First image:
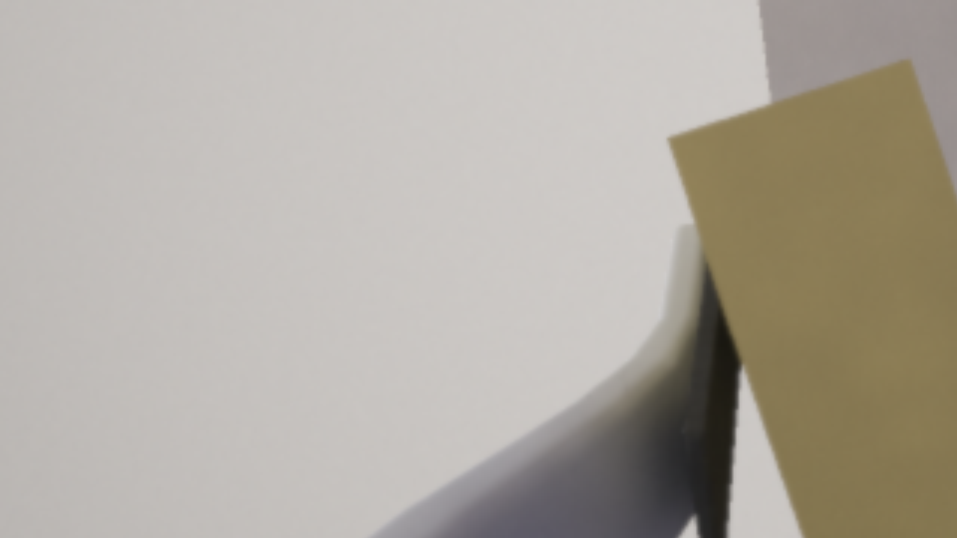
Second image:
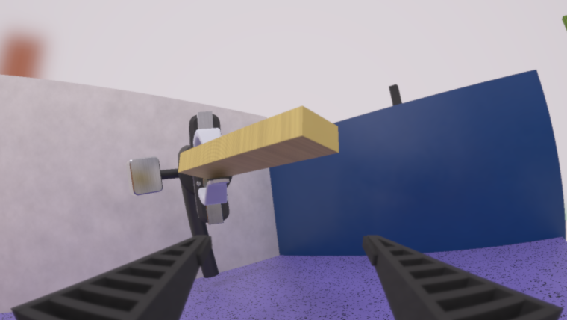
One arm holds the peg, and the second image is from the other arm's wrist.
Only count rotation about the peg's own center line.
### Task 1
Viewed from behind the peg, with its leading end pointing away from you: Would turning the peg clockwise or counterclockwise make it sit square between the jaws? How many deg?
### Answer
Clockwise, 16 degrees

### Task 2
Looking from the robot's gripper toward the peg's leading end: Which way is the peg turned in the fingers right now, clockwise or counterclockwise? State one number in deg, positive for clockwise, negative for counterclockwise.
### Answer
-16
